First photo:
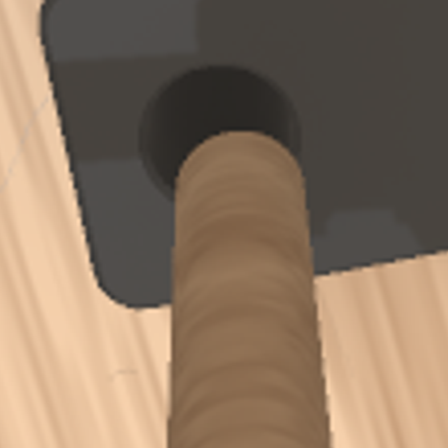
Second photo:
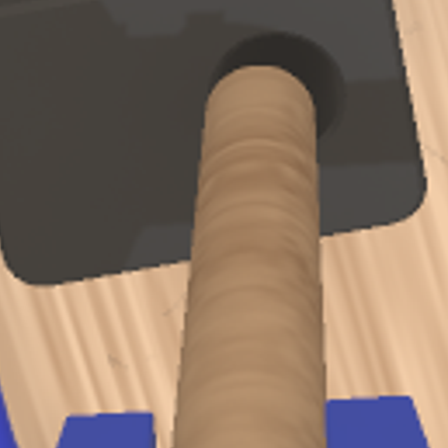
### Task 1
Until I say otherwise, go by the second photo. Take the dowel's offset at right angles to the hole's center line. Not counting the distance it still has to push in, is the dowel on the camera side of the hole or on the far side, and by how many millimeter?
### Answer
On the camera side, 1.7 mm.
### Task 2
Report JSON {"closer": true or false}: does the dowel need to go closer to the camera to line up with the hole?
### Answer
{"closer": false}
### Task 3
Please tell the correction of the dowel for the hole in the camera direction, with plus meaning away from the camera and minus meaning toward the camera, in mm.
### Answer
+1.7 mm
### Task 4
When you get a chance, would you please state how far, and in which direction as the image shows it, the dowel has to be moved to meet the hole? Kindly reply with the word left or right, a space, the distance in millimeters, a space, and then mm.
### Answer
right 2.1 mm
